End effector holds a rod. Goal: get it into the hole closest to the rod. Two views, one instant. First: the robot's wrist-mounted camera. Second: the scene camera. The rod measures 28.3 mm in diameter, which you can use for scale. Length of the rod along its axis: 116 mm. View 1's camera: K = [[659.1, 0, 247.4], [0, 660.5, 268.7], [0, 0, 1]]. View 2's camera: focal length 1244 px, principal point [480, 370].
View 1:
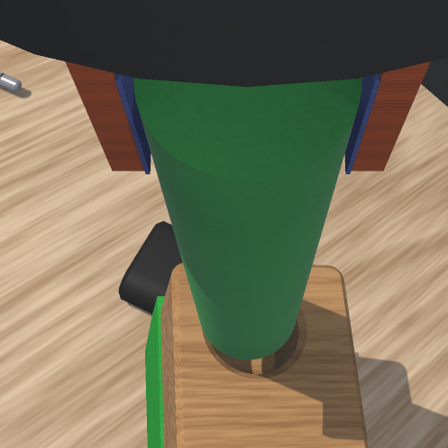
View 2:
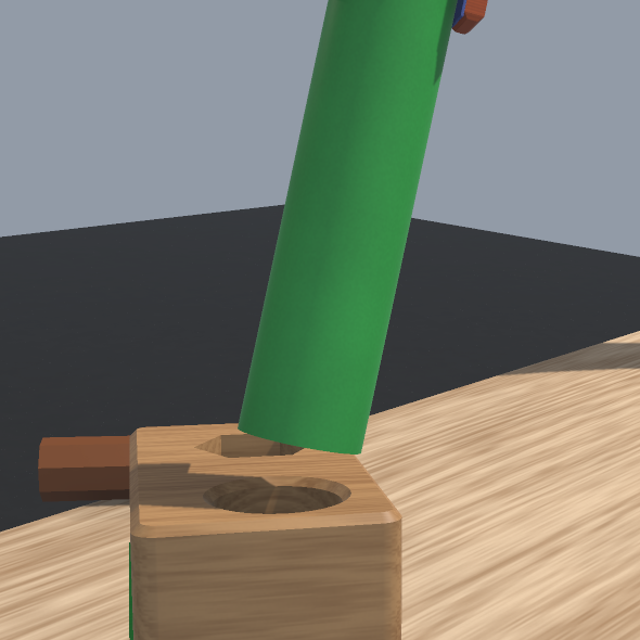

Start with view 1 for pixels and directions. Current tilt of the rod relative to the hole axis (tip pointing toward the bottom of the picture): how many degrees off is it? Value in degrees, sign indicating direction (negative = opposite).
-6.2
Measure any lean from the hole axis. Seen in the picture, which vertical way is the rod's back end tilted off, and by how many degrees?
Down, 6.2°
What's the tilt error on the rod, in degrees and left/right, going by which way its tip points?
12.6° right
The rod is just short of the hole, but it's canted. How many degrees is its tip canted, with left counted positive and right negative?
-12.6°
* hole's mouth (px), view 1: [255, 326]
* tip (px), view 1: [247, 311]
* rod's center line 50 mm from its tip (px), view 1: [247, 253]
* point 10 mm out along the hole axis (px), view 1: [263, 314]
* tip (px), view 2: [299, 440]
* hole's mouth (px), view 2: [277, 493]
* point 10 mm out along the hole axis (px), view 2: [277, 450]
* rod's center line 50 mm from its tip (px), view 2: [345, 224]
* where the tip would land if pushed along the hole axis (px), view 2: [300, 492]
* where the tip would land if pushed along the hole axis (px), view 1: [239, 325]
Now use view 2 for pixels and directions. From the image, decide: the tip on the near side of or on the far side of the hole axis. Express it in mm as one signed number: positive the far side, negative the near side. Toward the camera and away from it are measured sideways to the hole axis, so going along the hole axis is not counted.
0.4
